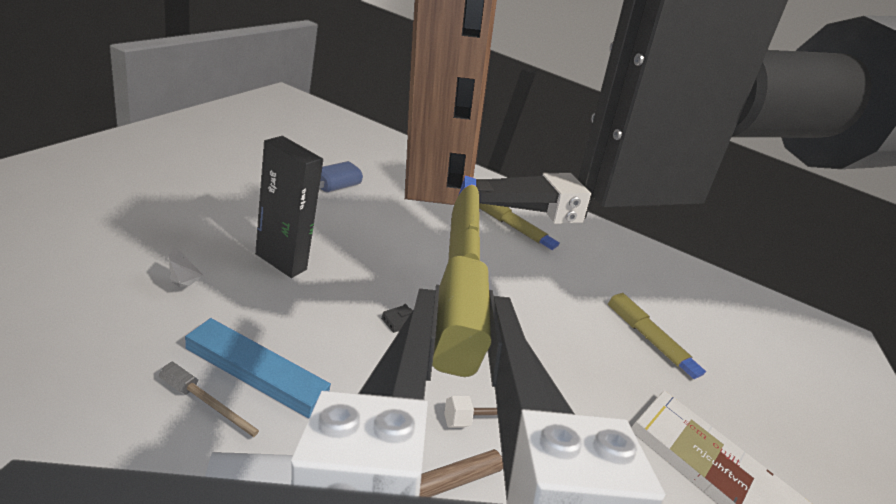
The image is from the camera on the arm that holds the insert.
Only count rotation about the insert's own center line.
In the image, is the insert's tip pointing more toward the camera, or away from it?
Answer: Away

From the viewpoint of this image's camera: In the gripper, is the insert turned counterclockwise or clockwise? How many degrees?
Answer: Clockwise, 11 degrees
